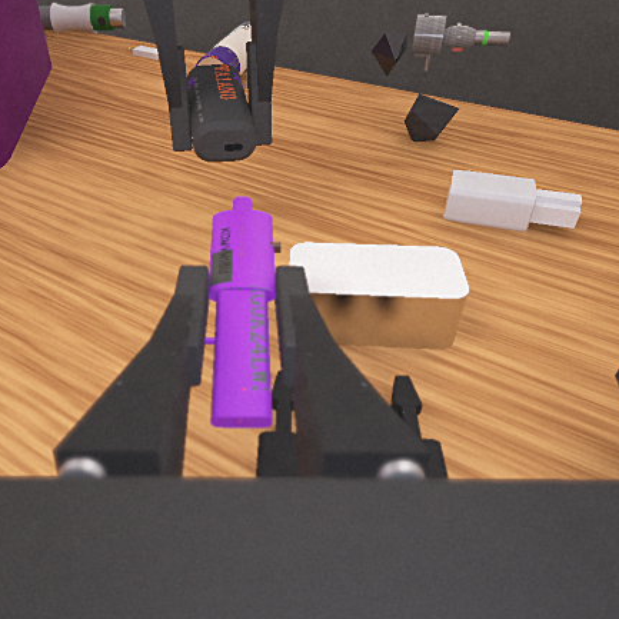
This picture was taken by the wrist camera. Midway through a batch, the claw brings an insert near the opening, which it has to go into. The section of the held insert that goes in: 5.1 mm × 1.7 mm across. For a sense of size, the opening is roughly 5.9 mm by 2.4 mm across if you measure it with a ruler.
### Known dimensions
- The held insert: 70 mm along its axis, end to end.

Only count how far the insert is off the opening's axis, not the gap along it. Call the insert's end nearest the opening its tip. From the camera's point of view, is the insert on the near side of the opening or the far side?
The near side.
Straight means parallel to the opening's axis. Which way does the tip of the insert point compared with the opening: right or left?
Right
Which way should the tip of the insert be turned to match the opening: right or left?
Left
